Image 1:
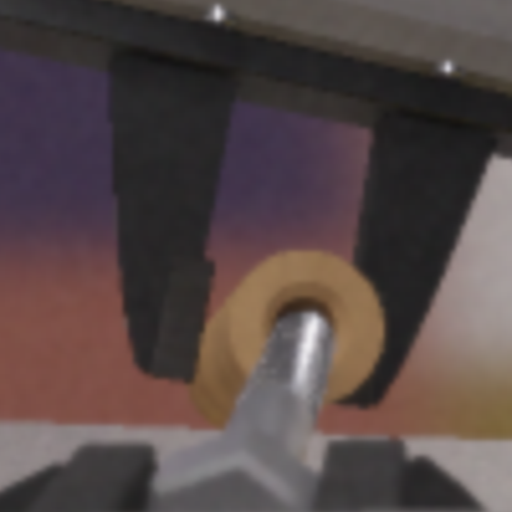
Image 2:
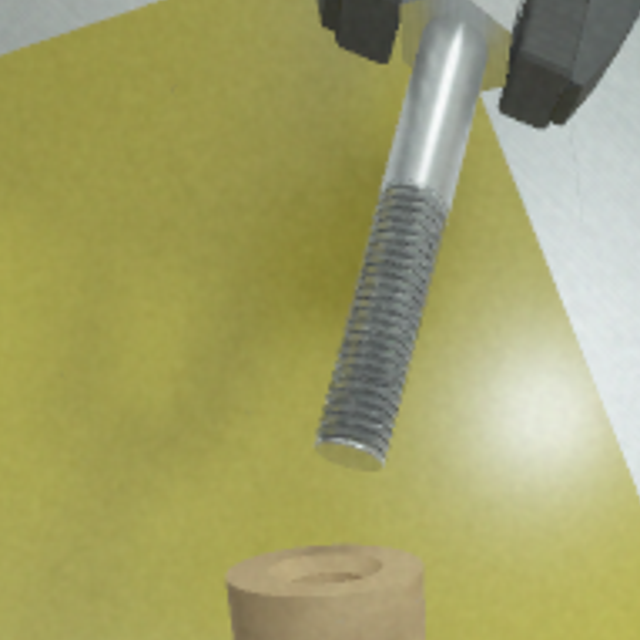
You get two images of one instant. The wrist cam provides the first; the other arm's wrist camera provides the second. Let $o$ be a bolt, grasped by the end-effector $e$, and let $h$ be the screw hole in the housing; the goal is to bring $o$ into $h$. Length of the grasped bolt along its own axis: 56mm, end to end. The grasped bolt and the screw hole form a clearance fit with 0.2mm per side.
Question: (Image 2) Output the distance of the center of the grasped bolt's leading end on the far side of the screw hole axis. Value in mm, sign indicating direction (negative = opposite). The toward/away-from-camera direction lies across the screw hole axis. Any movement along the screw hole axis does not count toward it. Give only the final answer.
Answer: 4
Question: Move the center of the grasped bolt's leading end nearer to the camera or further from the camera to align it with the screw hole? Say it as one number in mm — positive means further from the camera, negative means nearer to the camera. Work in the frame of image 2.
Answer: -4
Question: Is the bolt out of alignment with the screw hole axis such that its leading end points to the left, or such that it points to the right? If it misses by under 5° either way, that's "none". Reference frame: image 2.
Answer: Left
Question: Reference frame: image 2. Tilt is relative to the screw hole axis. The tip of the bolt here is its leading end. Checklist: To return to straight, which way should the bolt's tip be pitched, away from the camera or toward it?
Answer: The tip should be pitched 25° away from the camera.
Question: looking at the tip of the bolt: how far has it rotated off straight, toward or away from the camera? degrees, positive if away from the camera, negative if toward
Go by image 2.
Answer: -25°
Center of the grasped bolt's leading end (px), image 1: (303, 343)
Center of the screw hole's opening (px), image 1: (307, 326)
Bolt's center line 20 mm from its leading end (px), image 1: (283, 395)
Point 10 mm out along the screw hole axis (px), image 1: (326, 311)
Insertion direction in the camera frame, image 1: [-0.32, 0.26, 0.91]
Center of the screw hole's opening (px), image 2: (326, 567)
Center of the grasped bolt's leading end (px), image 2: (349, 457)
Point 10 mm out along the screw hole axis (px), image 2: (319, 470)
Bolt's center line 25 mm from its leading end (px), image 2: (404, 241)
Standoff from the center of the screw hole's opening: 11 mm
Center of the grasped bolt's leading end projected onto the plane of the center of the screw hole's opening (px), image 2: (355, 556)
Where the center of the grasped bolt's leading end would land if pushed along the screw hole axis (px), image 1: (285, 356)
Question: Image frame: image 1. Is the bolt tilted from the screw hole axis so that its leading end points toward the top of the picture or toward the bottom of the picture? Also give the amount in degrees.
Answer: 25° up
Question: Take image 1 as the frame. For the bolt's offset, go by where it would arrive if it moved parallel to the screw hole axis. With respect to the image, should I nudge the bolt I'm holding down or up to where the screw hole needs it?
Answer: up
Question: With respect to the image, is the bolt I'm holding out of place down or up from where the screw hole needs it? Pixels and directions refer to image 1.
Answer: down
